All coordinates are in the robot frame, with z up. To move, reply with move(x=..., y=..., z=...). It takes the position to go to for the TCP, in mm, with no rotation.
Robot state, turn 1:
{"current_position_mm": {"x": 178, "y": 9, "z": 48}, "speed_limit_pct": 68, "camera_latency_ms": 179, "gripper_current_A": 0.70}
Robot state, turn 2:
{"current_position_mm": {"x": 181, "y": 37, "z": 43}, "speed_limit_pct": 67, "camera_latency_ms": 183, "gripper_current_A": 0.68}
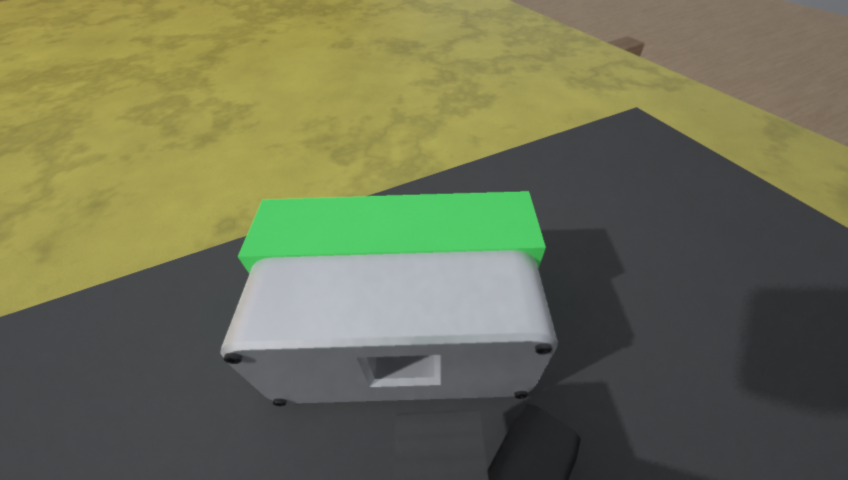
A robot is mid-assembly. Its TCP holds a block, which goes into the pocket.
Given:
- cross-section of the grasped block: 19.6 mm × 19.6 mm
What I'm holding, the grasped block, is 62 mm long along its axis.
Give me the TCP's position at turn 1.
{"x": 178, "y": 9, "z": 48}
